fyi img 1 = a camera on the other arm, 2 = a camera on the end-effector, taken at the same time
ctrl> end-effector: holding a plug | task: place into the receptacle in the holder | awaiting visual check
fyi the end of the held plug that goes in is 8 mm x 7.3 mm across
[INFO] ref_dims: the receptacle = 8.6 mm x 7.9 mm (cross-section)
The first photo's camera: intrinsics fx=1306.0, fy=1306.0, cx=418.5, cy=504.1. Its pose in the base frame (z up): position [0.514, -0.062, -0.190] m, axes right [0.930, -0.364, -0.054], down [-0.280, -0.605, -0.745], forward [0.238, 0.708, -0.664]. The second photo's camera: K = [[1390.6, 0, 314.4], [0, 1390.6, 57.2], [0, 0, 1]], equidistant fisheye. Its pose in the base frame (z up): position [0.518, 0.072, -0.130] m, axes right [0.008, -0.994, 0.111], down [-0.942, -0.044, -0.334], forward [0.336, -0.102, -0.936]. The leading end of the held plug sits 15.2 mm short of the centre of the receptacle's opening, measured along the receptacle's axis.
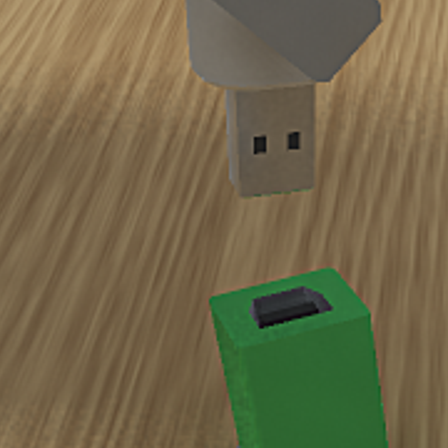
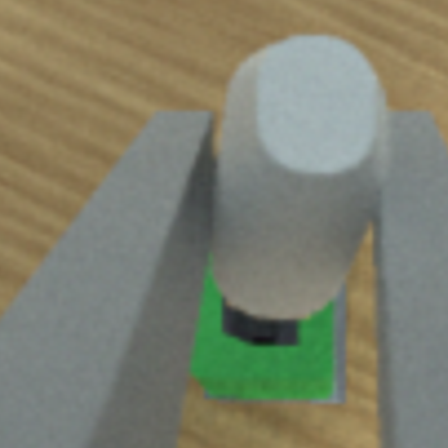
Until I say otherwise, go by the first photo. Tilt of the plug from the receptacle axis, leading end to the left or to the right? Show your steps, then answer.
Leading end at (268, 179)
10 mm back along its center line: (265, 87)
If it were straight, that would be at (251, 84)
The difference has a component of 12.9 px to the right
At about 9.96 px/mm, that's 12.9 / 9.96 = 1.3 mm
Its back end leans asin(1.3 / 10) = 7° that way, so its leading end points to the left
Answer: left
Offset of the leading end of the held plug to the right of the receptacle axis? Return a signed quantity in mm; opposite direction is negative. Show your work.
Leading end at (268, 179), receptacle at (287, 305)
Gap along the axis ≈ 15.2 mm
Pushed straight in, it lands at (291, 310)
Its miss has a component of 2.9 px to the right
Scale that way ≈ 8.93 px/mm
Offset = 2.9 / 8.93 = 0.3 mm
Answer: 0.3
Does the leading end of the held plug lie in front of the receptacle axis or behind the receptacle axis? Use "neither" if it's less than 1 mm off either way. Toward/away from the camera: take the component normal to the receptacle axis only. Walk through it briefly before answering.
Leading end at (268, 179), receptacle at (287, 305)
Gap along the axis ≈ 15.2 mm
Pushed straight in, it lands at (291, 310)
Its miss has a component of 5.3 px toward the viewer
Scale that way ≈ 3.83 px/mm
Offset = 5.3 / 3.83 = 1.4 mm
Answer: in front
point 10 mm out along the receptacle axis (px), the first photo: (272, 222)
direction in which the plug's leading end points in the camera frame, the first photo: [-0.04, 0.77, 0.64]
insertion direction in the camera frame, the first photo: [0.10, 0.82, 0.56]
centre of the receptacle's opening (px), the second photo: (261, 304)
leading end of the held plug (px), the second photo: (266, 276)
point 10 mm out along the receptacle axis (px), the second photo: (254, 287)
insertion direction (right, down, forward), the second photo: [0.02, 0.34, 0.94]
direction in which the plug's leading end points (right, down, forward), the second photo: [-0.11, 0.43, 0.90]
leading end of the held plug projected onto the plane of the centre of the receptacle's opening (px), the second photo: (274, 304)
